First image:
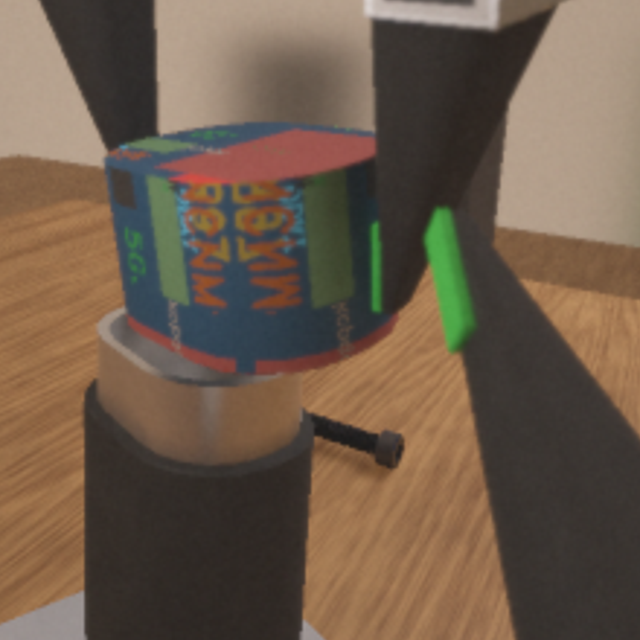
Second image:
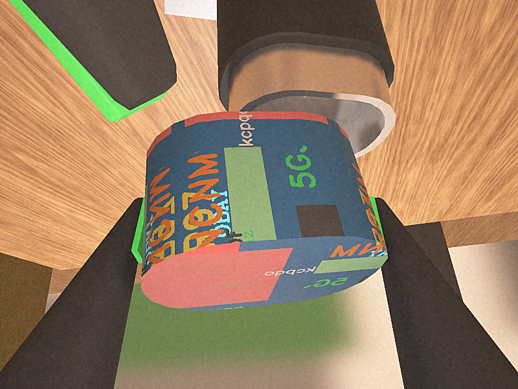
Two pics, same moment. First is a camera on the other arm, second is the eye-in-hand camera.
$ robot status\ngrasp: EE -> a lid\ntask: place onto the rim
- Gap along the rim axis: 11.8 mm
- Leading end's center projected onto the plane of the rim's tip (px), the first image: [253, 369]
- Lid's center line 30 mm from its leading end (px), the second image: [265, 272]
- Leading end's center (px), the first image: [256, 311]

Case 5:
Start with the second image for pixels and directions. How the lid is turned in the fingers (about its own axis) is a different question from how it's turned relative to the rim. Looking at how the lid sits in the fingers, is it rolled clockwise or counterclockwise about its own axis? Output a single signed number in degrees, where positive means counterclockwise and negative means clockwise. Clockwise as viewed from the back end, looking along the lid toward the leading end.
-7
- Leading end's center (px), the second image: [250, 166]

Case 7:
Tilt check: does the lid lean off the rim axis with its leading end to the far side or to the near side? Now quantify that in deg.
Far side, 7 deg

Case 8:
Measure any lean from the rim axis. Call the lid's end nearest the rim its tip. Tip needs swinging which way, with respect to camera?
Toward the camera.
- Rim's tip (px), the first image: [197, 337]
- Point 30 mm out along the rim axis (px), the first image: [201, 198]

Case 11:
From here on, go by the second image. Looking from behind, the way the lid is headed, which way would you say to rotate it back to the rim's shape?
Clockwise.

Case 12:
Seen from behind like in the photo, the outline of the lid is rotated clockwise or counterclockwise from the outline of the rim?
counterclockwise
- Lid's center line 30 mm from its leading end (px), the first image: [240, 156]
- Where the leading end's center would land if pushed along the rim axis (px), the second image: [248, 130]
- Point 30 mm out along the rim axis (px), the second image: [325, 230]

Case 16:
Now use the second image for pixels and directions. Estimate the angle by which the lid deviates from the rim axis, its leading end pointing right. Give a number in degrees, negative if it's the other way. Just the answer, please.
-5
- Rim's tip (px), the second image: [311, 133]

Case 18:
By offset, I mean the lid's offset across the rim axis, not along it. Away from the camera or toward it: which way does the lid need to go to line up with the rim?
away

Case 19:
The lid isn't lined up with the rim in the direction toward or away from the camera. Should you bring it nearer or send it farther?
Farther

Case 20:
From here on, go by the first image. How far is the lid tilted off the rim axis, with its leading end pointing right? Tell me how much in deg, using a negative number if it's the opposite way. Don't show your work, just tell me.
+8

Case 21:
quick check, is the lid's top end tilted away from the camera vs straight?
no

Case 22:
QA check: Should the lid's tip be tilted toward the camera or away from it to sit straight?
The tip should be tilted 3° toward the camera.

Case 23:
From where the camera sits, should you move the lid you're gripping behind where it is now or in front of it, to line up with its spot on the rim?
Behind

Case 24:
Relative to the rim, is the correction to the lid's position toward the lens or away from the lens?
Away from the lens
